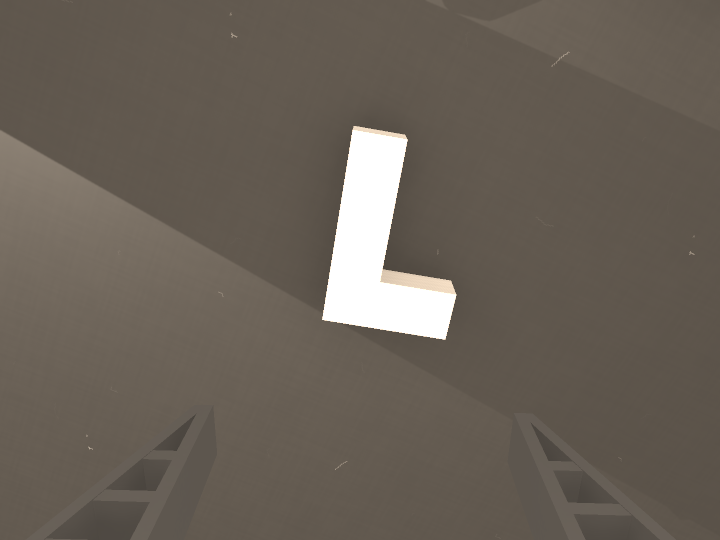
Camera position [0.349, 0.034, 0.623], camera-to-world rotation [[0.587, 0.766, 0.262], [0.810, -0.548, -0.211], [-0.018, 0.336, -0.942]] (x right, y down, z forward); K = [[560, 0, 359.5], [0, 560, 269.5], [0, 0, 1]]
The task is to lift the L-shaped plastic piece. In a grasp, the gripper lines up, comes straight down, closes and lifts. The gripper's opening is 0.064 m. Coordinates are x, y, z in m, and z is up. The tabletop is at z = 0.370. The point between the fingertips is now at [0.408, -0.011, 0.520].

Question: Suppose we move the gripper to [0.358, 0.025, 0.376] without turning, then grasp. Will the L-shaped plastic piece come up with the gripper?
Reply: No

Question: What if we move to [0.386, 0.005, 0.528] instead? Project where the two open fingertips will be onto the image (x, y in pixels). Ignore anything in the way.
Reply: [191, 333] and [533, 342]

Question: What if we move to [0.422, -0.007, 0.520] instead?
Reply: [269, 466] and [558, 474]

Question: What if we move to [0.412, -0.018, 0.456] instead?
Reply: [256, 332] and [450, 337]
